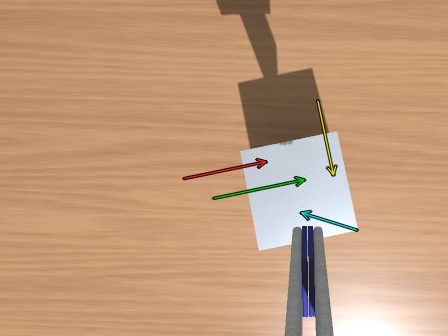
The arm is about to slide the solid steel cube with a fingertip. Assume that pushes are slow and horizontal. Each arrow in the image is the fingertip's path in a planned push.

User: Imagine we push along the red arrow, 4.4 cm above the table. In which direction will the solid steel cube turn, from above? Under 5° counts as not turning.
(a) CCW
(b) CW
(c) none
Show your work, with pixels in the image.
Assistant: The push goes from (184, 178) to (265, 161).
In the image, it goes mostly right.
The center of mass is at (299, 184). Projected to the push's height, it's at (298, 188).
The push's line passes above the center of mass.
Pushing right, above the center of mass, turns it clockwise.
Answer: b
